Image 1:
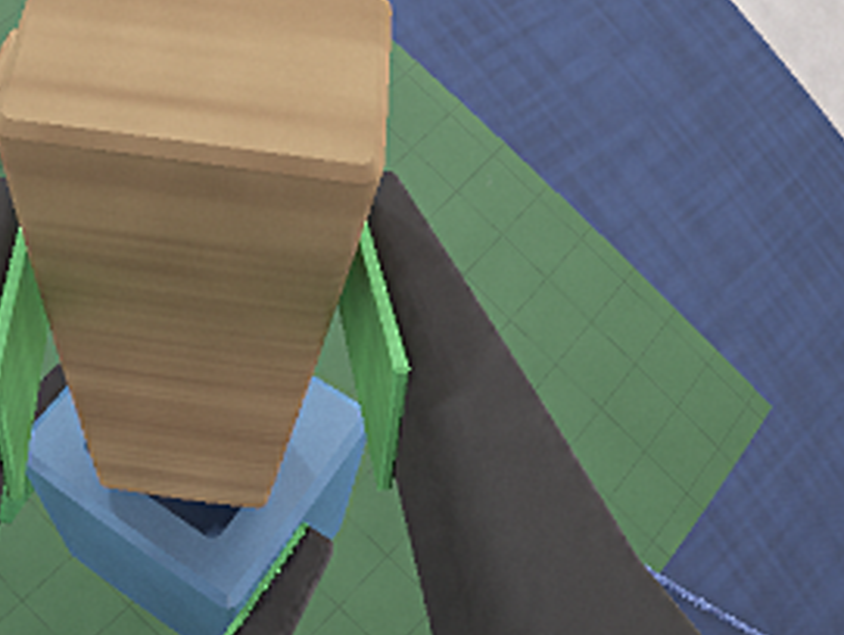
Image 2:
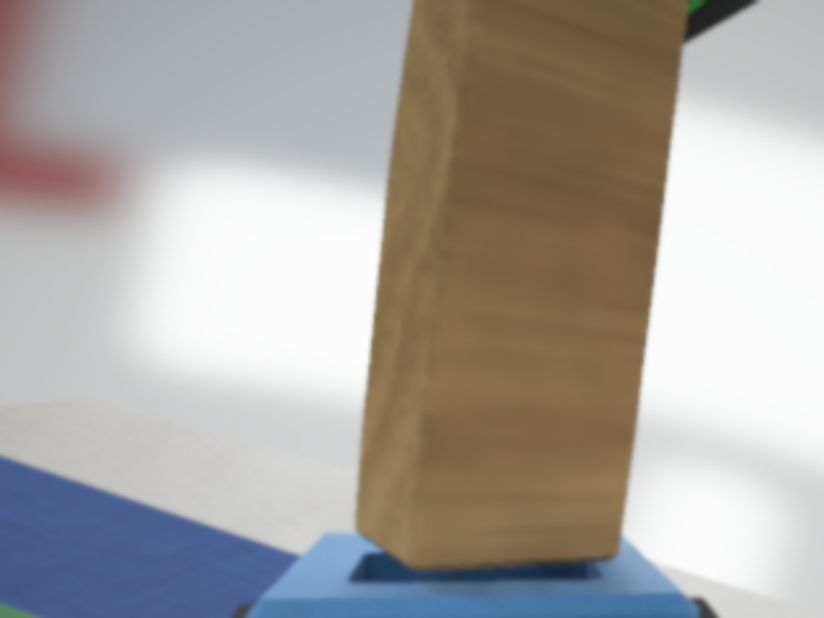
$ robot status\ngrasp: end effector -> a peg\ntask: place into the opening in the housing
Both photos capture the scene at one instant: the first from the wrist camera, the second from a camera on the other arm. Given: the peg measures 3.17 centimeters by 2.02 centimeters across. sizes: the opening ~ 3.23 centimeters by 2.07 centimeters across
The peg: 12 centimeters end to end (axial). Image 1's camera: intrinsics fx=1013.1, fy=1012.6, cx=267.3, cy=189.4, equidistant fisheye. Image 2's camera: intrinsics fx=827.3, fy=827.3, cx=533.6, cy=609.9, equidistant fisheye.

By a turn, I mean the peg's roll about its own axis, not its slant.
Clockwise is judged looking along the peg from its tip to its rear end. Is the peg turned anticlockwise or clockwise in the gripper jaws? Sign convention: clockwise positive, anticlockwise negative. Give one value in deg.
-9.1
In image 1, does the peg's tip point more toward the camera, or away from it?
away
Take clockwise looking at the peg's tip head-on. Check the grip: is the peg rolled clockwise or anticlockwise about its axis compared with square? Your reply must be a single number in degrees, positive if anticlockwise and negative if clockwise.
9.1
